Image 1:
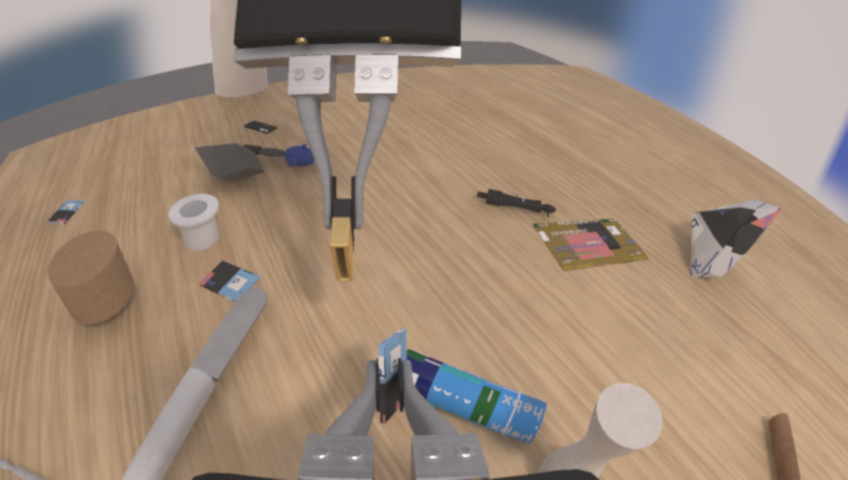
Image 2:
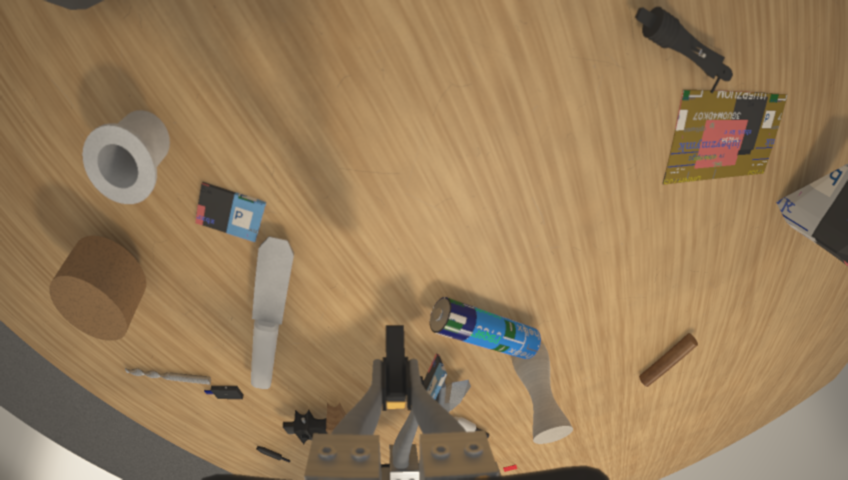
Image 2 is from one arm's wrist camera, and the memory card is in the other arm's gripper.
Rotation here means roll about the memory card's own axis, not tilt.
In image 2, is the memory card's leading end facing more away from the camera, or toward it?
Toward
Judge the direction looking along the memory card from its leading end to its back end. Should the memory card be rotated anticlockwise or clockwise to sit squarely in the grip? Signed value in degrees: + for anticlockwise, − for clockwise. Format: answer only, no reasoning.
22
